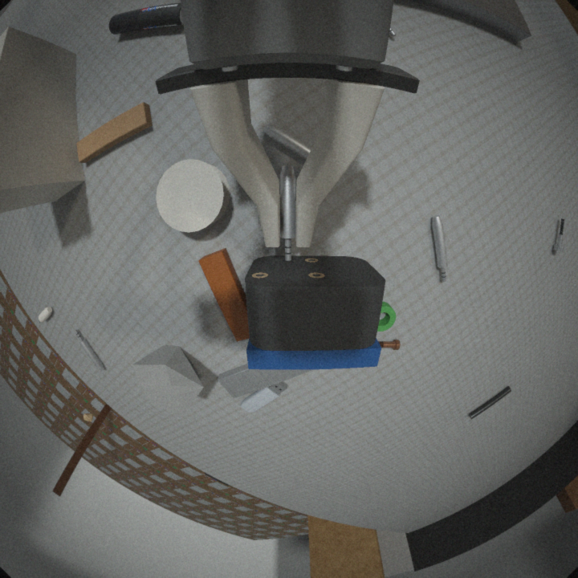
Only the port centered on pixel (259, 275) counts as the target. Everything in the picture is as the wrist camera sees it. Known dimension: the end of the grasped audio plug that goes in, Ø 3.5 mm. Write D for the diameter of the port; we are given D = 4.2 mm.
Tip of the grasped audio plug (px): (288, 260)
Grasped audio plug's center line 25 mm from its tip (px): (287, 217)
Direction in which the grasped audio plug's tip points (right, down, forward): [0.01, 0.93, 0.37]
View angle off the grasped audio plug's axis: 75°
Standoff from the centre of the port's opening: 1 mm
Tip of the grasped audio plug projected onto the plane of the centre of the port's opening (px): (288, 263)

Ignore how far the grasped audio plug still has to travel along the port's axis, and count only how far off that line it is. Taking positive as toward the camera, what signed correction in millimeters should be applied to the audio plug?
+21 mm

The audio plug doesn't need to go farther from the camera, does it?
No, it doesn't.

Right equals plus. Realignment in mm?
-15 mm
